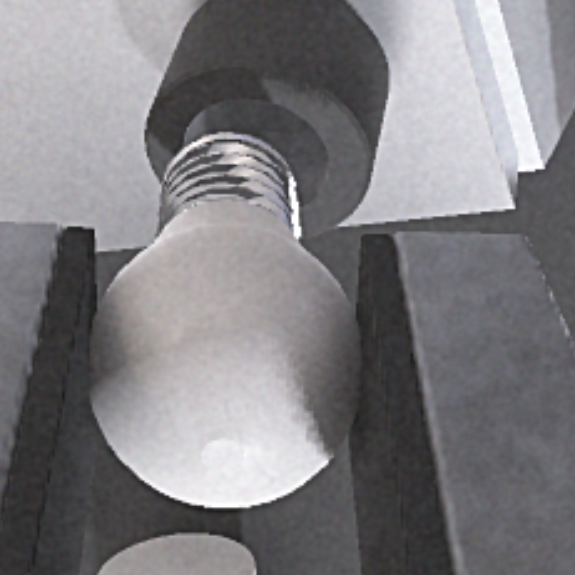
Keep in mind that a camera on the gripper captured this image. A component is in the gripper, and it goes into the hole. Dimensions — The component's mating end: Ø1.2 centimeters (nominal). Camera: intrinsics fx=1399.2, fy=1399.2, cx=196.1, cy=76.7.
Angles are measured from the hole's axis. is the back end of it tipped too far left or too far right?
right

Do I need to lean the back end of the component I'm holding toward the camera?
No.

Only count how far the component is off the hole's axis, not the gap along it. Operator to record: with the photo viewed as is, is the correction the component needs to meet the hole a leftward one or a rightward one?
Rightward

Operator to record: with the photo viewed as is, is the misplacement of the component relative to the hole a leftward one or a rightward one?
Leftward
